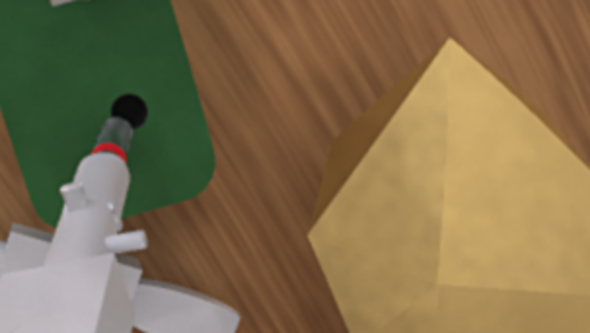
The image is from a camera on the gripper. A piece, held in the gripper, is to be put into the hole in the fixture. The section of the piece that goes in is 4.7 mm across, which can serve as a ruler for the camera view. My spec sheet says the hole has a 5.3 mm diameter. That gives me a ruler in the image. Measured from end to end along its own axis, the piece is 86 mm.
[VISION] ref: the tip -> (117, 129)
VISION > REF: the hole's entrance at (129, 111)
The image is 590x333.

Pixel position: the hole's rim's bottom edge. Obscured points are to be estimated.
(129, 129)
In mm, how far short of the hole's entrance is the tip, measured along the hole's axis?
Can't tell exactly from nearly end-on: probably 0 to 12 mm. A side view would settle it.
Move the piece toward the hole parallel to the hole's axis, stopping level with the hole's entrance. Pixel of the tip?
(116, 128)
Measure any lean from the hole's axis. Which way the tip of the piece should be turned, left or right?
It should be turned to the left.
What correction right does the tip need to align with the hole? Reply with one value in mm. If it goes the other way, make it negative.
1.8
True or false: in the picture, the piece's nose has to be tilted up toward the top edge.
False
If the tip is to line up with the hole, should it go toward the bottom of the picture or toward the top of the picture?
Up
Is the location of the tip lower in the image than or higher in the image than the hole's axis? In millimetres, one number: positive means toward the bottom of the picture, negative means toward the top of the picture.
2.6
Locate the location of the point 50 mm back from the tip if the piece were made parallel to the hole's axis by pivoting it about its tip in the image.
(152, 178)
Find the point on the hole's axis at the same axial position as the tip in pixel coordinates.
(130, 112)
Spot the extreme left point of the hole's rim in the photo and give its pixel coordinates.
(111, 111)
